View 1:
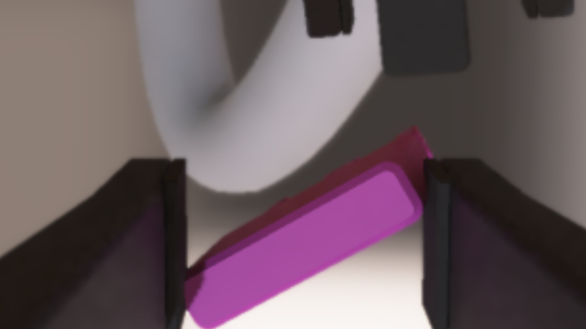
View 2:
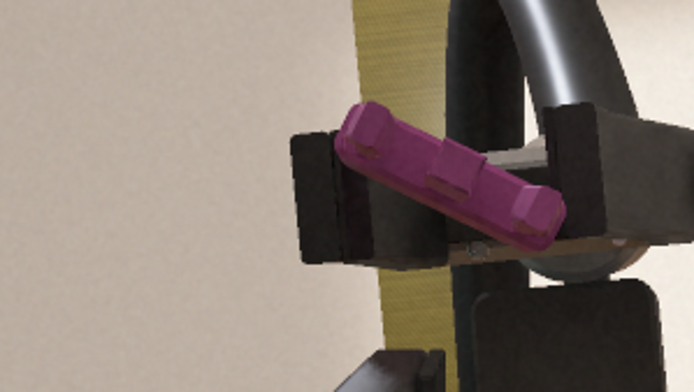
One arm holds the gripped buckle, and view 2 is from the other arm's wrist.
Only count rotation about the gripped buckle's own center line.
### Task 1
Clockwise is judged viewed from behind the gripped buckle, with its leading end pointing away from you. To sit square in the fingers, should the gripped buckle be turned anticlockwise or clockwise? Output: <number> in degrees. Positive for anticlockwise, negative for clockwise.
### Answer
-31.5
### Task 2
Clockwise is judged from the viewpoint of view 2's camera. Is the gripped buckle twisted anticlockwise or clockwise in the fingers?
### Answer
clockwise
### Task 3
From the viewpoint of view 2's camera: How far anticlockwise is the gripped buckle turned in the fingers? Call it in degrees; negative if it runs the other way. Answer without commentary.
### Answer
-31.5
